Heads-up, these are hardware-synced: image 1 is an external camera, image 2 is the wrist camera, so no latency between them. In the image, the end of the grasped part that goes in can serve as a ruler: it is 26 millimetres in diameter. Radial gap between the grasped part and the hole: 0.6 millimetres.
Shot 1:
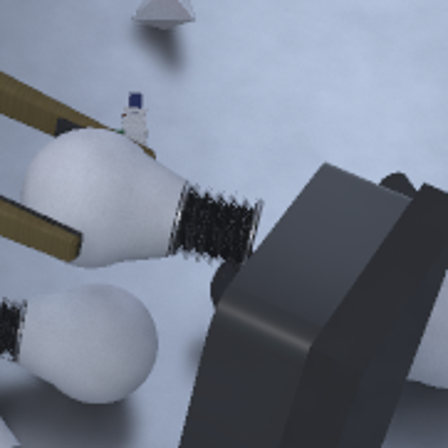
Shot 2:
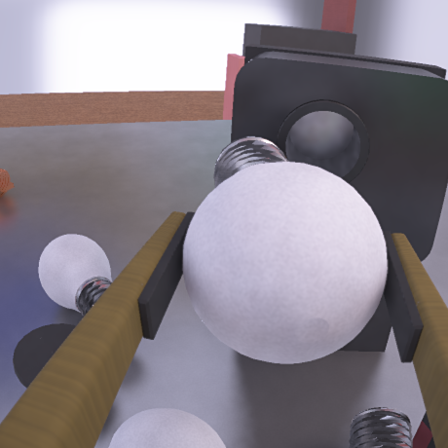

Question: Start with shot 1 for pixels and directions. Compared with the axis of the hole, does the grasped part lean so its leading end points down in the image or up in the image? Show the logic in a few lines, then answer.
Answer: Leading end at (255, 237)
50 mm back along its center line: (105, 201)
If it were straight, that would be at (120, 176)
The difference has a component of 28.7 px down in the image
At about 3.03 px/mm, that's 28.7 / 3.03 = 9.5 mm
Its rear end leans asin(9.5 / 50) = 11° that way, so its leading end points up in the image
Answer: Up
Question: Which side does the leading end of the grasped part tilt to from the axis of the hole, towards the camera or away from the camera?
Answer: Away
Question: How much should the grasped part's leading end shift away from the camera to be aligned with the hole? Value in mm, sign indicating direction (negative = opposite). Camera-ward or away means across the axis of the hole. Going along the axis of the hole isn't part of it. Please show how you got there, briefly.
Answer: Shot 1: leading end at (255, 237), hole at (260, 277)
Shot 2: leading end at (250, 170), hole at (323, 147)
Let g be the gap along the axis, d the offset away from shot 1's camera, and s the offset downward in shot 1
s ≈ -10.7 mm
In shot 1 it looks 7.0 mm out along the axis: 0.98 g - 0.19 d = 7.0
In shot 2 it looks -25.5 mm across the axis (right is positive): -0.87 d + 0.49 s = -25.5
Solving: g = 11.7 mm, d = 23.3 mm
Answer: -23.3
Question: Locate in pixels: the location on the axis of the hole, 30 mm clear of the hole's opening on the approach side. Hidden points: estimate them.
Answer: (175, 238)
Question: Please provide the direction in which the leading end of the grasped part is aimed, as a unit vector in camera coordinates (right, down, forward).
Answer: [0.96, 0.24, -0.14]
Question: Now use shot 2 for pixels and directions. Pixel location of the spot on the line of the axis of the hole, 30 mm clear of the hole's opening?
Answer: (326, 177)
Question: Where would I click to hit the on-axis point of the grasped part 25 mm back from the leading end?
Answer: (262, 203)
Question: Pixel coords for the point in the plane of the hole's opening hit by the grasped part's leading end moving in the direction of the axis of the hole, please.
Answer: (254, 159)
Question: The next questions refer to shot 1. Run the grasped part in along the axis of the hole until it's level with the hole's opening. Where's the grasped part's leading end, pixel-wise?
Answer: (287, 251)
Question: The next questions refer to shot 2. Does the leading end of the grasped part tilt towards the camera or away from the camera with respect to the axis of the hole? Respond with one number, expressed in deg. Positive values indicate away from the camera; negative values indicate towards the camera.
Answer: 0
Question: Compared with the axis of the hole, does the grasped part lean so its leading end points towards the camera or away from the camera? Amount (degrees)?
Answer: 0°
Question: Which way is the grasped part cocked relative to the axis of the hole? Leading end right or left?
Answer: Left
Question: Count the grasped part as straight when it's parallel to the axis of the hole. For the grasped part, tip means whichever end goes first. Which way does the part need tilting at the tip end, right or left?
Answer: Right
